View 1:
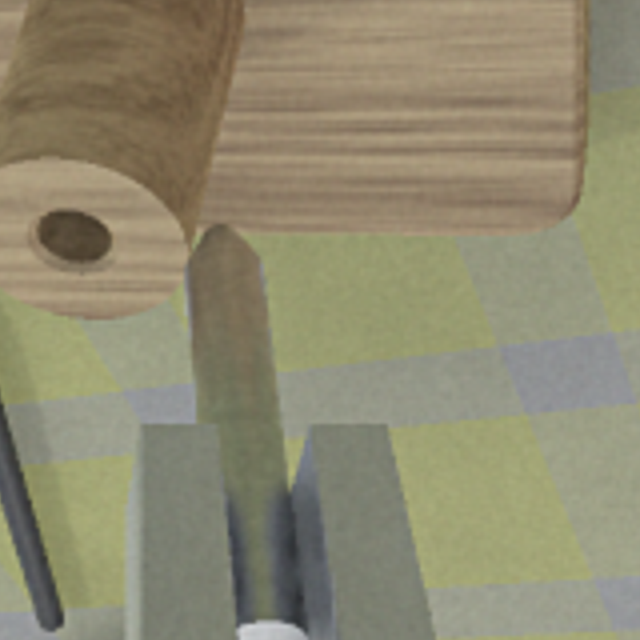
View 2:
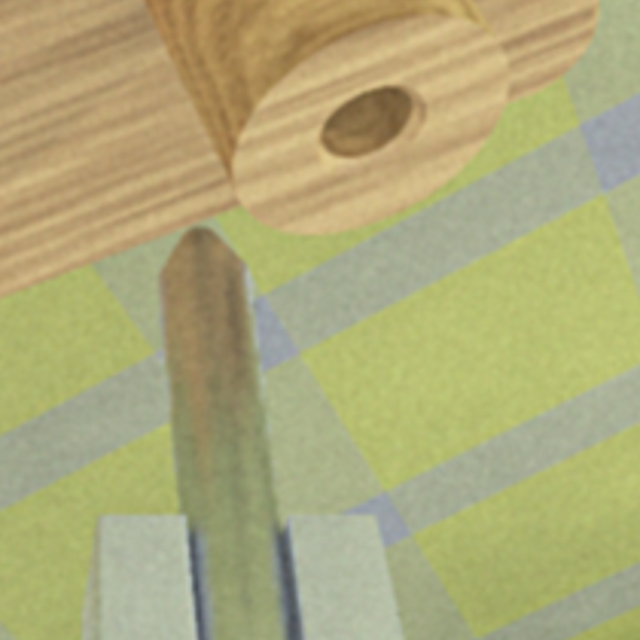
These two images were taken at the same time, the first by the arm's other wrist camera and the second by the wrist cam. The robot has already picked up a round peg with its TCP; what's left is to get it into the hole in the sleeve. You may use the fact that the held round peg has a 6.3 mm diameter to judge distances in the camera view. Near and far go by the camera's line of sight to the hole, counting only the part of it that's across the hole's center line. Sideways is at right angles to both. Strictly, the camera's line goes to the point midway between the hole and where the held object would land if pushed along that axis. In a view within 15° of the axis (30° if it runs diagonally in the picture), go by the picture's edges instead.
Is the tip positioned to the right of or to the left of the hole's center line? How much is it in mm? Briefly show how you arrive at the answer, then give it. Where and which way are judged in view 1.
Tip at (219, 234), hole at (72, 242)
Gap along the axis ≈ 1.4 mm
Pushed straight in, it lands at (222, 221)
Its miss has a component of 139.5 px to the right
Scale that way ≈ 12.33 px/mm
Offset = 139.5 / 12.33 = 11.3 mm
=> Right, 11.3 mm
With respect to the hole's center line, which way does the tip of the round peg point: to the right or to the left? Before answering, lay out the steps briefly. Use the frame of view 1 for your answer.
Tip at (219, 234)
30 mm back along its center line: (253, 554)
If it were straight, that would be at (147, 543)
The difference has a component of 105.3 px to the right
At about 14.14 px/mm, that's 105.3 / 14.14 = 7.4 mm
Its tail end leans asin(7.4 / 30) = 14° that way, so its tip points to the left
=> Left
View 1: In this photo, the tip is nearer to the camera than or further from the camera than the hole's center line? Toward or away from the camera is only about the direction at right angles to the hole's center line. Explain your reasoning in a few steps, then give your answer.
View 1: tip at (219, 234), hole at (72, 242)
View 2: tip at (198, 239), hole at (370, 130)
Let g be the gap along the axis, d the offset away from view 1's camera, and s the offset to the right in view 1
s ≈ 11.3 mm
In view 1 it looks -3.7 mm out along the axis: 0.76 g + 0.65 d - 0.03 s = -3.7
In view 2 it looks 0.6 mm out along the axis: 0.78 g - 0.52 d - 0.35 s = 0.6
Solving: g = 1.3 mm, d = -6.7 mm
=> Nearer
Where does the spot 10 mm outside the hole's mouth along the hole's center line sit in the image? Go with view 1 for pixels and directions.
(46, 334)
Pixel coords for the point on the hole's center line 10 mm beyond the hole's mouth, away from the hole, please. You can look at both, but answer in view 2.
(427, 238)
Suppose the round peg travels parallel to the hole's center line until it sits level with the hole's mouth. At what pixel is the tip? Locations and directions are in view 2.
(191, 224)
